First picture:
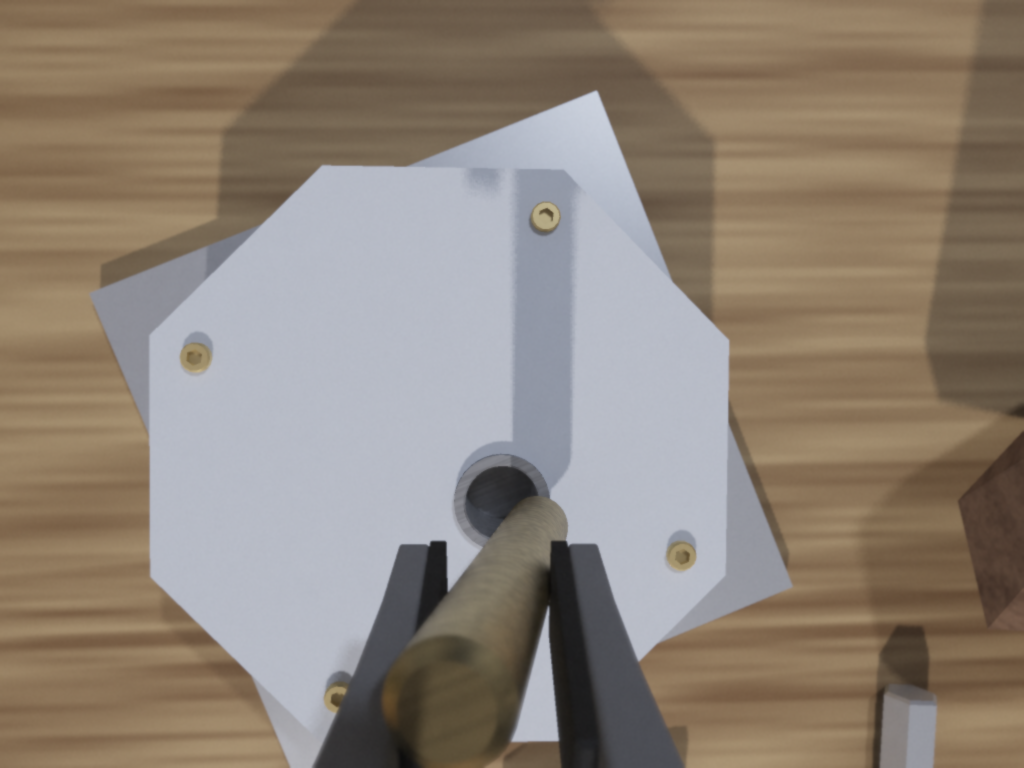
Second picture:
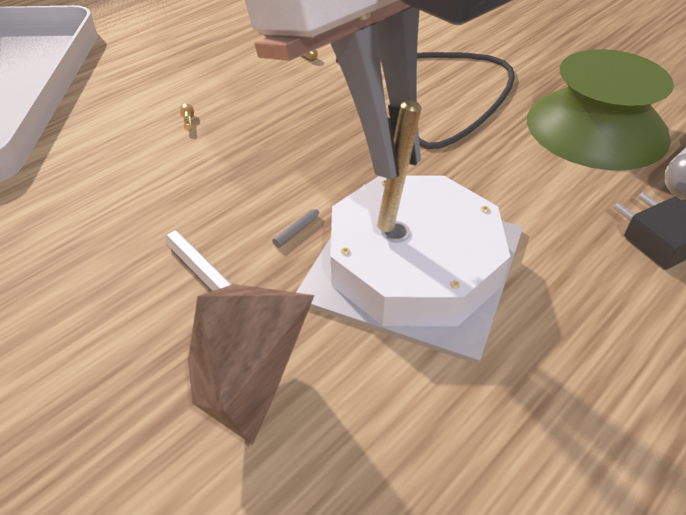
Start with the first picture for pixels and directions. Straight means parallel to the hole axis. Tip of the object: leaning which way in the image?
Right
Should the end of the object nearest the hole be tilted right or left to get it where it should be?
left
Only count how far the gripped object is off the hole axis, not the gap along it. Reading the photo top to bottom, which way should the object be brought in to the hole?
Toward the top
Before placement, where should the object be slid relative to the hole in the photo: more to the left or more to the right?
It should be slid more to the left.
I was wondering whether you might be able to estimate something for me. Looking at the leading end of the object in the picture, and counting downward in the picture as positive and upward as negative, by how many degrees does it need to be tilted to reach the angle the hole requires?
-2°
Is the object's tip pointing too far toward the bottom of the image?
Yes
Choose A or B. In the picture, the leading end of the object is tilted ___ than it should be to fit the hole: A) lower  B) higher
A
